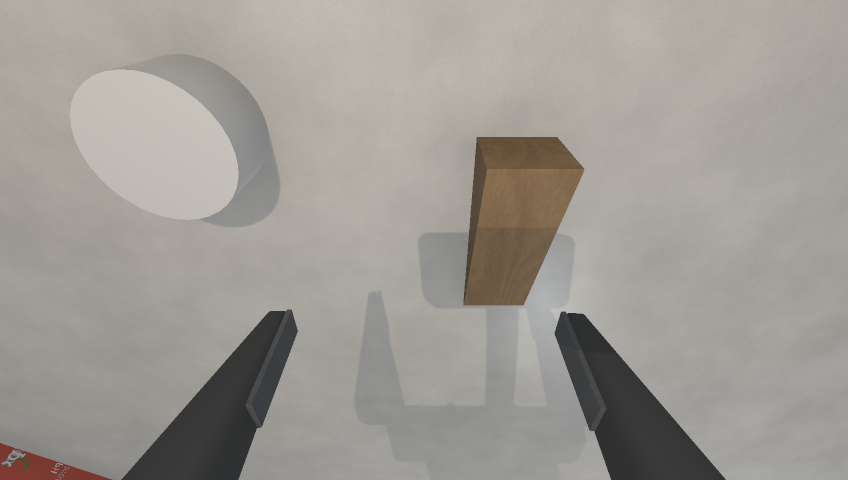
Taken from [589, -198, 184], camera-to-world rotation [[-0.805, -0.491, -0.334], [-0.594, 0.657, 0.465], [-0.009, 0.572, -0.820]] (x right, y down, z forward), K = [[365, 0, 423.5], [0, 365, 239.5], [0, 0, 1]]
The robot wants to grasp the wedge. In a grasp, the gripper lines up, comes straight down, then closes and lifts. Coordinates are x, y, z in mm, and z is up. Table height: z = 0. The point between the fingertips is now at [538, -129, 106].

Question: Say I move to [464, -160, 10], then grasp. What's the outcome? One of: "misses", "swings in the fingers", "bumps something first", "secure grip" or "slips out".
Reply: bumps something first
